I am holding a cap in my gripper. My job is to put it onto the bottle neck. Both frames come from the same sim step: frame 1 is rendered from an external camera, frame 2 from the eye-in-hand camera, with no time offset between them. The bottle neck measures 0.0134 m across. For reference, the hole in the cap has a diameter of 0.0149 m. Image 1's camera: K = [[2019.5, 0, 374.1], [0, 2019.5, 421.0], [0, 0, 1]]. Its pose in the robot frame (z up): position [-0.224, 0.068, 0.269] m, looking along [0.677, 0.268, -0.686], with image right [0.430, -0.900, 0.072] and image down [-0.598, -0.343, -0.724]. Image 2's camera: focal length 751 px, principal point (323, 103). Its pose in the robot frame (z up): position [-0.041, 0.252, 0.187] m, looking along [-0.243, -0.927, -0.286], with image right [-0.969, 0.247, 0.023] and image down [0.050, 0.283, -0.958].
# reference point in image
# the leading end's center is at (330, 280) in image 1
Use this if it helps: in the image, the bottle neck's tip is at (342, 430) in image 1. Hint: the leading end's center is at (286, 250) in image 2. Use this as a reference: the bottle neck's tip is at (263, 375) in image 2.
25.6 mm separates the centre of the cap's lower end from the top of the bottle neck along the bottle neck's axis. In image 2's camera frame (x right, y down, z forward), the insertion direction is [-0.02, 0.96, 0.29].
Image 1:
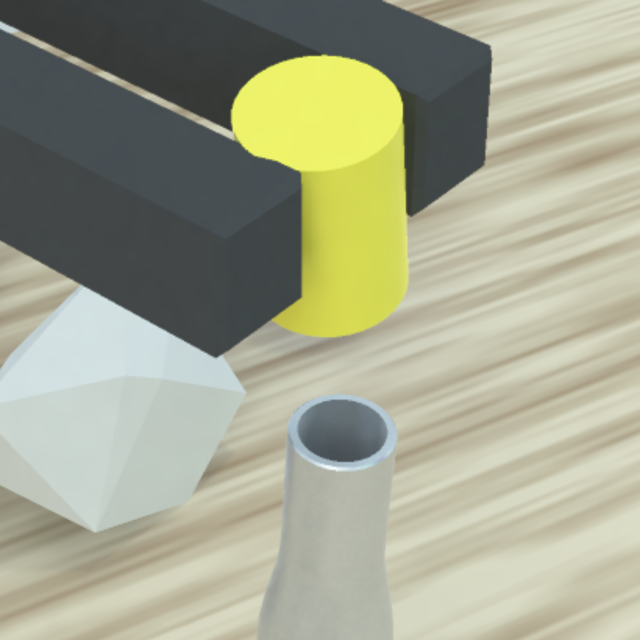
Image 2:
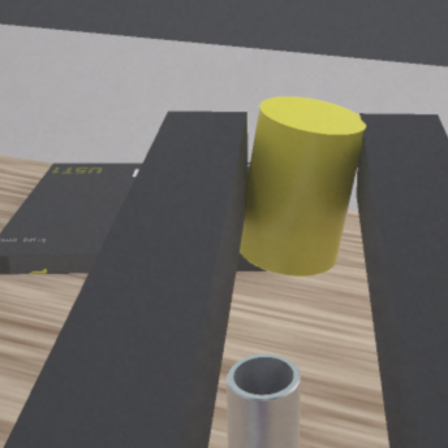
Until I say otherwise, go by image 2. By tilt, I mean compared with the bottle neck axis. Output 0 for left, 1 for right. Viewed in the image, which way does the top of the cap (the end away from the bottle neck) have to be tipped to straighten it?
0
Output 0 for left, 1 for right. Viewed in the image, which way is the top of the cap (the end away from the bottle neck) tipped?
1
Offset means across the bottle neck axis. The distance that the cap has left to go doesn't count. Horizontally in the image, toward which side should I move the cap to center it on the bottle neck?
The left.
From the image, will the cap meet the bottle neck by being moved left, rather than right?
Yes
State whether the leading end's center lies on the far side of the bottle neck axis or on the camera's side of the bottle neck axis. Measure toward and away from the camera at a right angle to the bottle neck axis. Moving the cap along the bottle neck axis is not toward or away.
camera's side
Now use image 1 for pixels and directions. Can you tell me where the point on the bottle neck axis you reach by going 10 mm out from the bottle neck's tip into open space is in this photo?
(347, 369)
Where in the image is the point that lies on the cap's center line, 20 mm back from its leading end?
(319, 147)
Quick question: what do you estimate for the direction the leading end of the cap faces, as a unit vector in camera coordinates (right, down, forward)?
[0.04, 0.64, 0.77]
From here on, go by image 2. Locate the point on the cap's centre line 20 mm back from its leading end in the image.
(307, 142)
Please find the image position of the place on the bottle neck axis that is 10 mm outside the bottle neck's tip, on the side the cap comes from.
(263, 327)
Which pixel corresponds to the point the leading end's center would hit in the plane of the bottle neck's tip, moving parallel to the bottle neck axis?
(285, 377)
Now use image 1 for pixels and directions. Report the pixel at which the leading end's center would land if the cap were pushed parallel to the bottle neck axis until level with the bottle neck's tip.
(318, 445)
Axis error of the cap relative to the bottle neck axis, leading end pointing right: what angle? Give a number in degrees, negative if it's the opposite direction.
6
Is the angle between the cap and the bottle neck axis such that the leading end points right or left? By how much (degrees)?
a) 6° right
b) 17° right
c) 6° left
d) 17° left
a
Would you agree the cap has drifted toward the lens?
Yes
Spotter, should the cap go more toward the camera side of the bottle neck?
No
